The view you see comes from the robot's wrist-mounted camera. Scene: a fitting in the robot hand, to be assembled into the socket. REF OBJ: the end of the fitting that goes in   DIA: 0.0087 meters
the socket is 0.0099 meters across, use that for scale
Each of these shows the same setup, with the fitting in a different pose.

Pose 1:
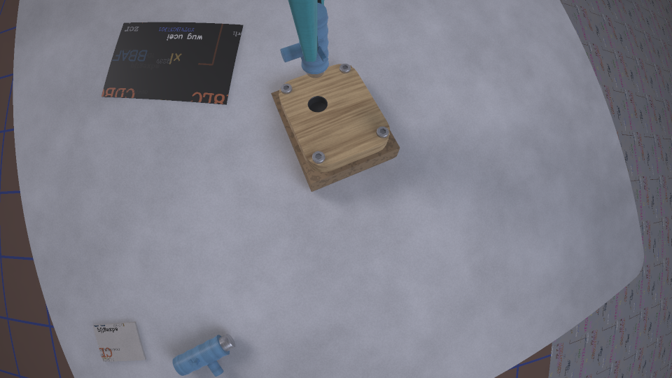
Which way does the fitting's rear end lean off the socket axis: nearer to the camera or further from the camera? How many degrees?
0°

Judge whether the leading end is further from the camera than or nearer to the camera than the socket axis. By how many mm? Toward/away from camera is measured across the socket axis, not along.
0.0 mm
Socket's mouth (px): [317, 104]

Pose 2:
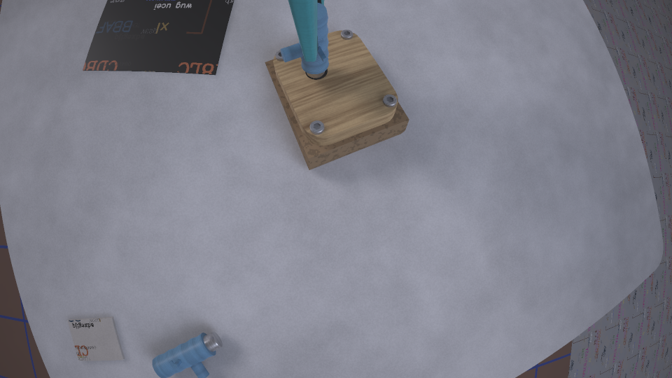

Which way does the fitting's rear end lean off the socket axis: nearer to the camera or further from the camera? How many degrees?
0°

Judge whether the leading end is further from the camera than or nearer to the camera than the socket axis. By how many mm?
2.3 mm nearer
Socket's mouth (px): [316, 71]

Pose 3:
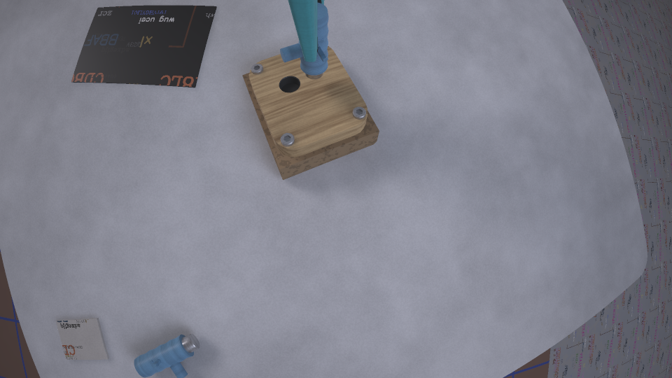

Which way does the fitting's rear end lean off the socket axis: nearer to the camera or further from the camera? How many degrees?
1° further

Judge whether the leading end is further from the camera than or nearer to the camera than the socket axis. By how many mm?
2.8 mm nearer
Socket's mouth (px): [289, 84]

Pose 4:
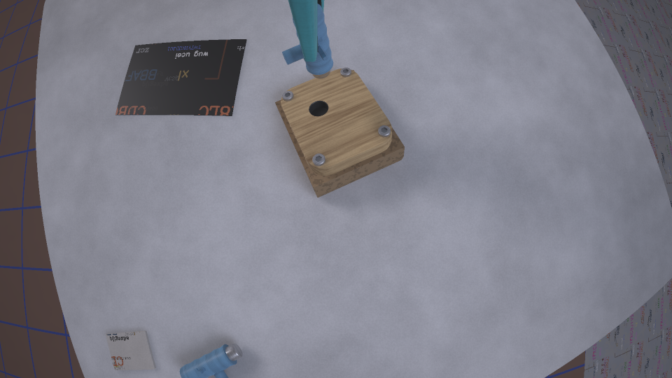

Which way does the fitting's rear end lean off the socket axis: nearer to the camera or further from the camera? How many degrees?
3° nearer

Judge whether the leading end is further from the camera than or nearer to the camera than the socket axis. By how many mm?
1.6 mm nearer
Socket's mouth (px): [318, 108]

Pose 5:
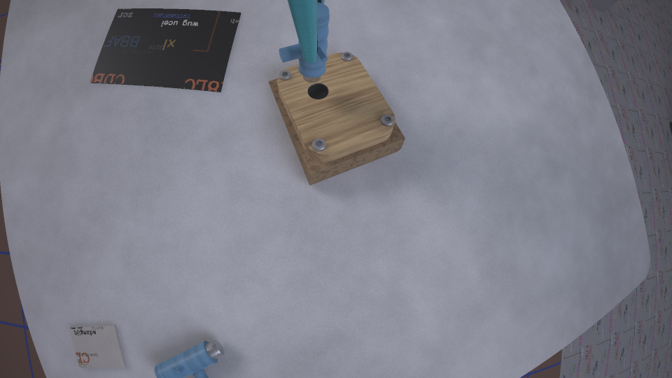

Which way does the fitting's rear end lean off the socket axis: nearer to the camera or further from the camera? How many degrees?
3° further

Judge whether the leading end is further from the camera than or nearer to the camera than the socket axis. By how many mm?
3.6 mm nearer
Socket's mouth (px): [318, 91]

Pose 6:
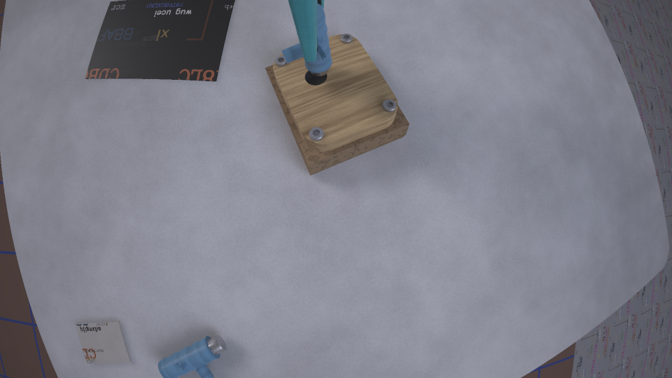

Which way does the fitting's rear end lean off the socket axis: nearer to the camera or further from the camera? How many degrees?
1° nearer

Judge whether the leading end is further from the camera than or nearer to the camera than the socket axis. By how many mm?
0.9 mm further
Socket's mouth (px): [315, 76]

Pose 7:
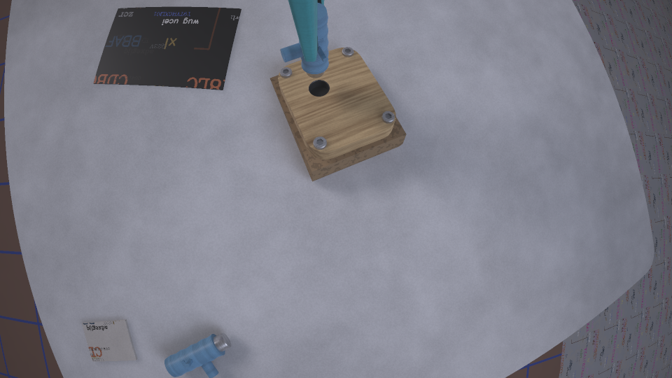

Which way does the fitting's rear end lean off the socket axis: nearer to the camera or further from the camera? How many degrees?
0°

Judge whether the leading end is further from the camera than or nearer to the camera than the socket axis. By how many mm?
1.2 mm nearer
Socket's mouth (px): [319, 88]

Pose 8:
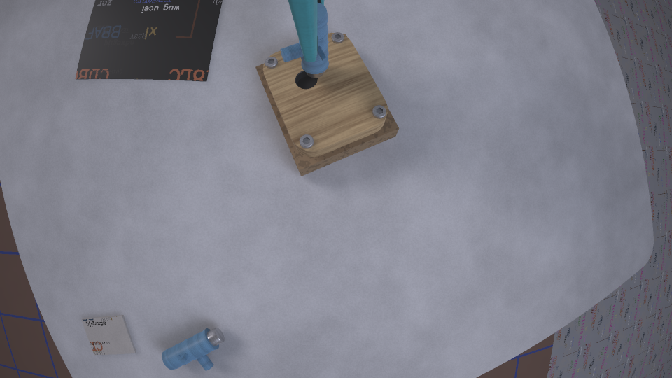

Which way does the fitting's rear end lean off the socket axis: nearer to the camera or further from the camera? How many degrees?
7° further

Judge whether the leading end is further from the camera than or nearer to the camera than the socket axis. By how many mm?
1.8 mm further
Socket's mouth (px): [306, 79]
